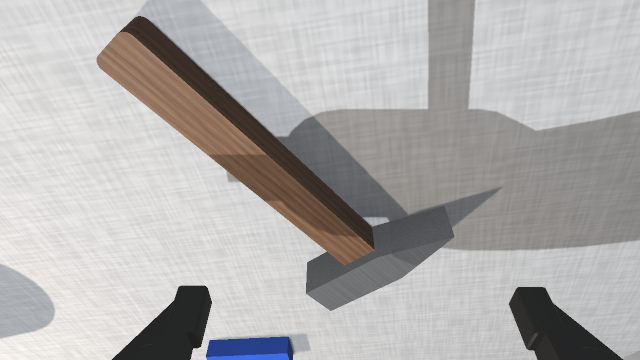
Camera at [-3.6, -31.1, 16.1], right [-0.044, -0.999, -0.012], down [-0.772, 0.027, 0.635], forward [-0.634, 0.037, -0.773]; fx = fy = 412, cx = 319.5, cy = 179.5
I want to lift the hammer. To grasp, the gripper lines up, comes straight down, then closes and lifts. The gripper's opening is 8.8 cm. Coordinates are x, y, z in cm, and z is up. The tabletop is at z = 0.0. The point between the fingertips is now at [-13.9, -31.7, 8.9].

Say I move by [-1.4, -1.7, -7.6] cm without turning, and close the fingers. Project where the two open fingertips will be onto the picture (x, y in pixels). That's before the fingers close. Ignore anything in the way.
[289, 170] and [483, 170]

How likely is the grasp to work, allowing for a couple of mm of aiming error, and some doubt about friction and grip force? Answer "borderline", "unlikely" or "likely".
unlikely
